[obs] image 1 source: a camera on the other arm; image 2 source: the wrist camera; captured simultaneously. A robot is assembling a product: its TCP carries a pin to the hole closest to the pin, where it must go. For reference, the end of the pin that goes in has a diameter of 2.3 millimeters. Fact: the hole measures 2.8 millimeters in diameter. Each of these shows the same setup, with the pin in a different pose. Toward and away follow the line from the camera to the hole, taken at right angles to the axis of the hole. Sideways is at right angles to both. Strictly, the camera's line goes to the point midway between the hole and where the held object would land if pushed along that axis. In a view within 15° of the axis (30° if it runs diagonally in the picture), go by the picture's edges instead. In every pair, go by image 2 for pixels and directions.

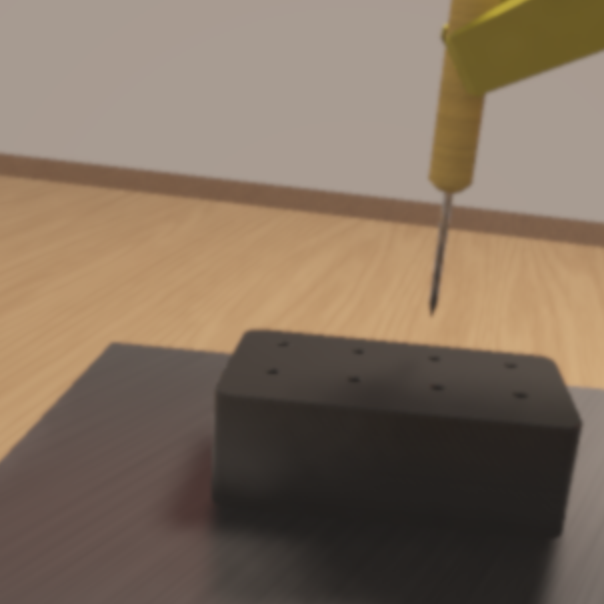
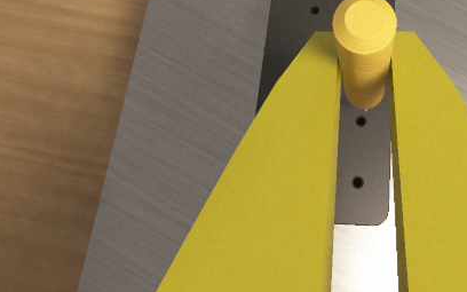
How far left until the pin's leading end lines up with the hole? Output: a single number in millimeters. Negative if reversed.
0.0

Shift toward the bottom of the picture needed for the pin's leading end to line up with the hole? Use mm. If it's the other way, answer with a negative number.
2.0

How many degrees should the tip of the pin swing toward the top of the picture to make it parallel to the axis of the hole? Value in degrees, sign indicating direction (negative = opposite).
0

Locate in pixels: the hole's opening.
[361, 121]

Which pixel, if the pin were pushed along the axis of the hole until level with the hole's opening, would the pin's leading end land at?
[361, 114]

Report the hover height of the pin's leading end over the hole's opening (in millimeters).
10.6 mm

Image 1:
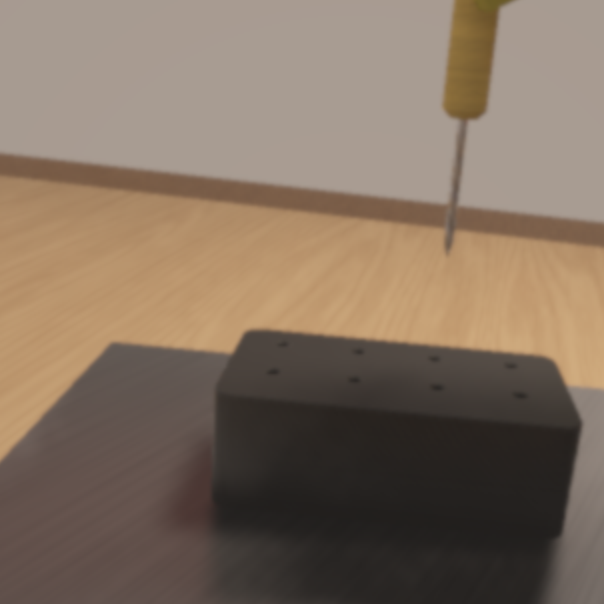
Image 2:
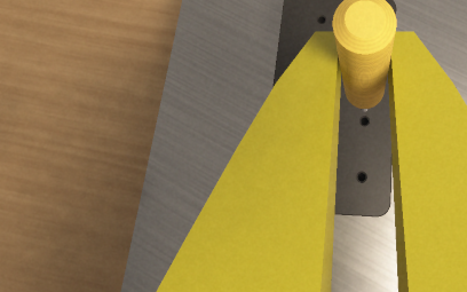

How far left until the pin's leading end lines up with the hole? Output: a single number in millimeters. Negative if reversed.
0.0

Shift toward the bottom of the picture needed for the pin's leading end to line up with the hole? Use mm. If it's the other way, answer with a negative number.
0.0

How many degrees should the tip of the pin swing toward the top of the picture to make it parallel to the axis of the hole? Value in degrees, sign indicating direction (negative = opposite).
0

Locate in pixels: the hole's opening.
[364, 121]

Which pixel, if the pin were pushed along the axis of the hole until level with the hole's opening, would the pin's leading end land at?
[364, 121]

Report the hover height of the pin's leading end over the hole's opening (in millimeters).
26.1 mm

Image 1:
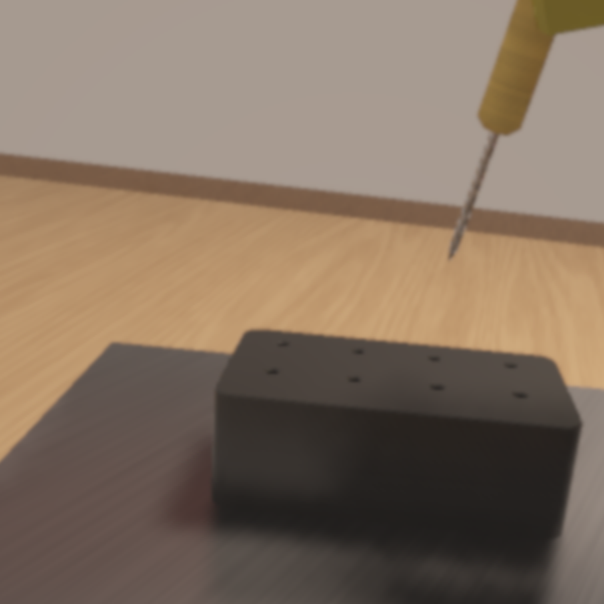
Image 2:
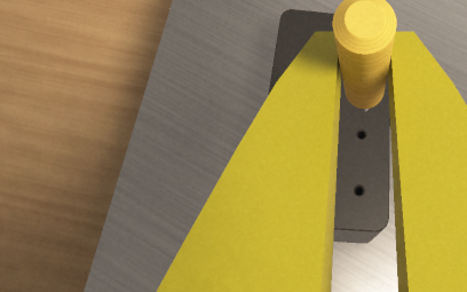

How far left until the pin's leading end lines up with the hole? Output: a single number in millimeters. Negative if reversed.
-2.1

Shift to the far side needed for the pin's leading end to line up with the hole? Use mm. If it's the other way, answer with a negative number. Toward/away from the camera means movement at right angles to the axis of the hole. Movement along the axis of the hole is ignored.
1.2

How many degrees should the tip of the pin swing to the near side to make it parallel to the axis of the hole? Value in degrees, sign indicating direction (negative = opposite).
13

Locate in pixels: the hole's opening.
[361, 134]

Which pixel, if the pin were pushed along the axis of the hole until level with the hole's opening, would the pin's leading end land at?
[354, 134]

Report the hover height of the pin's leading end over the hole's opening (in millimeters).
25.7 mm
